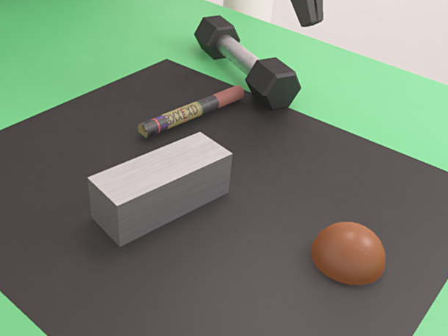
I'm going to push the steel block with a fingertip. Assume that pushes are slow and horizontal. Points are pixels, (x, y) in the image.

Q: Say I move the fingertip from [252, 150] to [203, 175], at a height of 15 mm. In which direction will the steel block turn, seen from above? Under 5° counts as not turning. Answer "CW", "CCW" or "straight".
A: straight
